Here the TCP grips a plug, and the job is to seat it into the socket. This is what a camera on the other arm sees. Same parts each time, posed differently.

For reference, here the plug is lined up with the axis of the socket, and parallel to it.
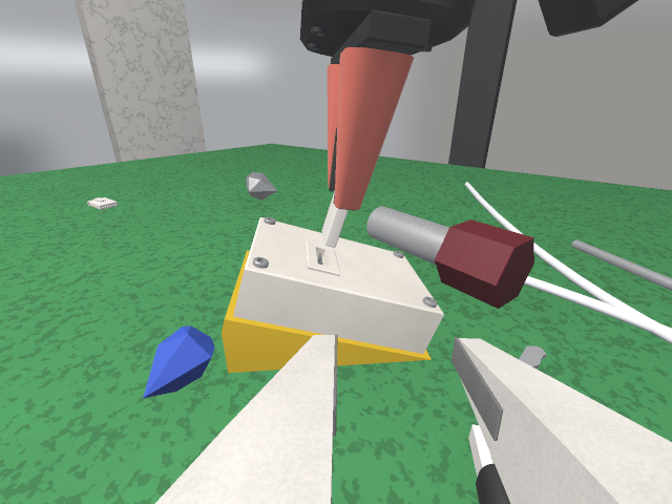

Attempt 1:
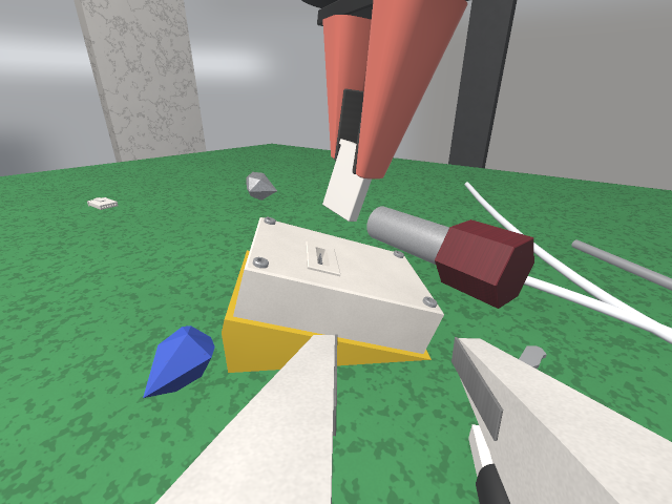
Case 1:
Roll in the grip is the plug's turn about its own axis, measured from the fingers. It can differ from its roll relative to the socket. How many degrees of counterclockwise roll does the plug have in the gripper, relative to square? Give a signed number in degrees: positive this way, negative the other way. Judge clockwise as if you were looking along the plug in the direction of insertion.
20
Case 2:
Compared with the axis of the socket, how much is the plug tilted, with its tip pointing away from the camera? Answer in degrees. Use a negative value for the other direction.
0
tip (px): (338, 213)

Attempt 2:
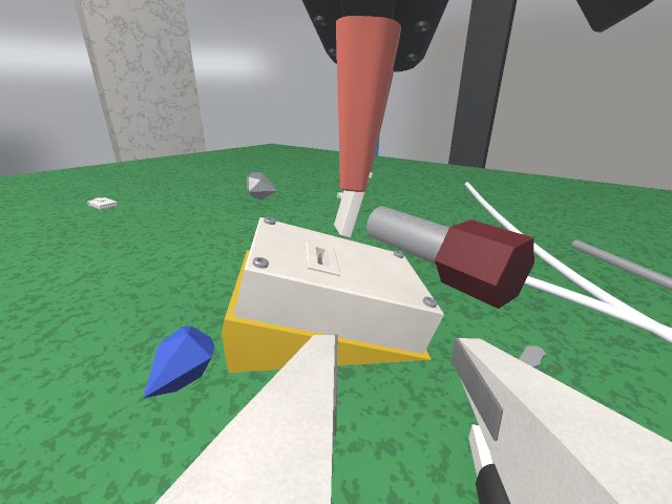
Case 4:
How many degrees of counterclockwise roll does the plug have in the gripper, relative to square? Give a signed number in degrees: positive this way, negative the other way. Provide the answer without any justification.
17
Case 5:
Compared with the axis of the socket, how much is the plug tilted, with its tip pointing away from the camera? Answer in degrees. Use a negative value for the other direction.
-6
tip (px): (341, 231)

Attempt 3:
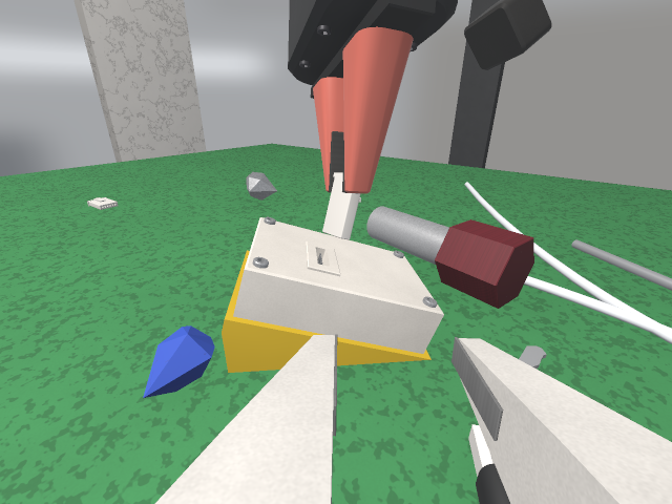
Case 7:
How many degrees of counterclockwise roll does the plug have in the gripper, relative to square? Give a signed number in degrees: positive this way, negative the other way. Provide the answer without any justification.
12
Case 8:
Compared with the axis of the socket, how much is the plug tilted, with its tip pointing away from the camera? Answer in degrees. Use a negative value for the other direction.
-15
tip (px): (335, 235)

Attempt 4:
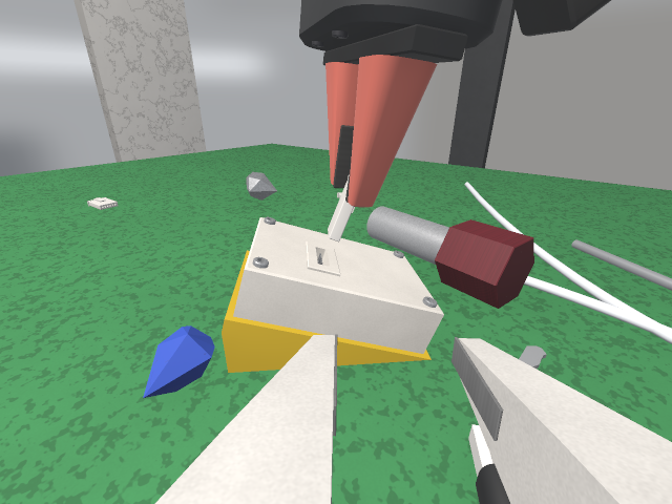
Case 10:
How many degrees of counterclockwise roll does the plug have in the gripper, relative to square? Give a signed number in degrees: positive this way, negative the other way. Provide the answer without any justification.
-15
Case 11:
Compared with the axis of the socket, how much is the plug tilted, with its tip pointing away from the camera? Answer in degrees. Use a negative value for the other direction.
-7
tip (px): (332, 235)
